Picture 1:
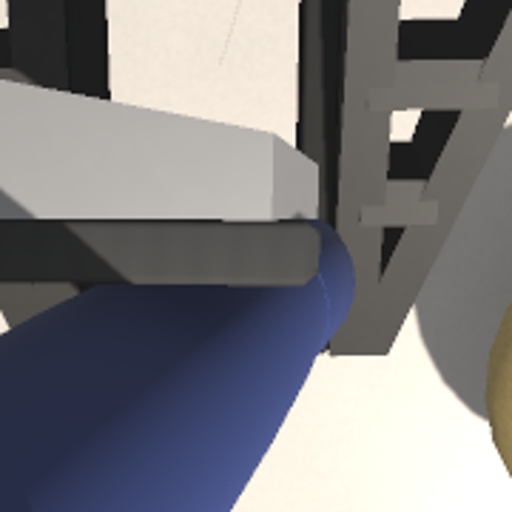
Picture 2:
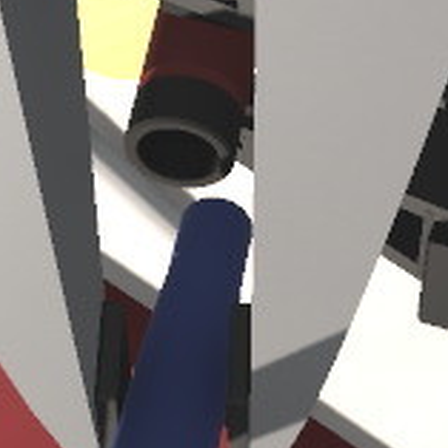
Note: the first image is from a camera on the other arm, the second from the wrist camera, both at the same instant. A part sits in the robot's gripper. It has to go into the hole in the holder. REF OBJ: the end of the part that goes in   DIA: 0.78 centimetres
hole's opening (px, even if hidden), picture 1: (205,348)
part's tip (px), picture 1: (282,280)
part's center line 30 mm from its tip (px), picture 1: (105,441)
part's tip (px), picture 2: (217,223)
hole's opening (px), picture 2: (178,156)
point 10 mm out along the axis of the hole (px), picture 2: (160,231)
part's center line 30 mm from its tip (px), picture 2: (170,426)
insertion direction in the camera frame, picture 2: [0.16, -0.85, 0.49]
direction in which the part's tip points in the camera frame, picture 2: [0.14, -0.70, 0.70]
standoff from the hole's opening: 5 mm
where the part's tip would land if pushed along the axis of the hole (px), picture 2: (225,184)
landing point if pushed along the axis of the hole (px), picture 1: (277,259)
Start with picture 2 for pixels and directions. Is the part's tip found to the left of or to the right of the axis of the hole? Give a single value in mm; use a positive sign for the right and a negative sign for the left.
6
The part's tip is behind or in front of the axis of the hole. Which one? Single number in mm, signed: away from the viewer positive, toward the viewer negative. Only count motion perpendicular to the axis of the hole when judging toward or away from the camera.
3
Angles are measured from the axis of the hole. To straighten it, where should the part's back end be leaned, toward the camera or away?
It should be leaned away from the camera.
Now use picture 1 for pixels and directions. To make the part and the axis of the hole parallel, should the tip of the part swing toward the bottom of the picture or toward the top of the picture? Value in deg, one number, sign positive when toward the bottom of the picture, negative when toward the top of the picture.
-1
